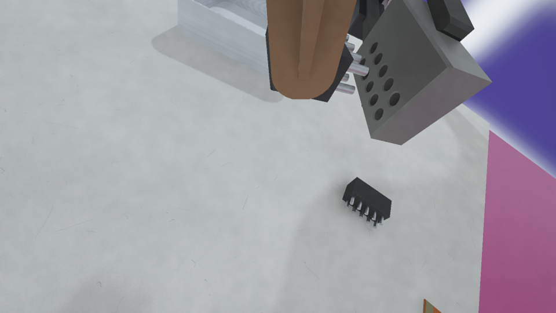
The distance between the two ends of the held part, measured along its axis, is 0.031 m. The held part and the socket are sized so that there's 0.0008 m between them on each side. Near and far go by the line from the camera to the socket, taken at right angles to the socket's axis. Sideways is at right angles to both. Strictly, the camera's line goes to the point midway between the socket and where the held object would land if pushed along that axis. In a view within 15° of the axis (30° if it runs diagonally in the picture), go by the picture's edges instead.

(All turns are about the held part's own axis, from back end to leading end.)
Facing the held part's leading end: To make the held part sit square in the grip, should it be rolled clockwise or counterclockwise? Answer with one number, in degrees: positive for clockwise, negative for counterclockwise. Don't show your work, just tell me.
-6

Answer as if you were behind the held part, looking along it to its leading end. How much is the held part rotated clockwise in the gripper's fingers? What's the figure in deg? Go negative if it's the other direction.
-6

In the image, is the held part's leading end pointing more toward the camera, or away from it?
away
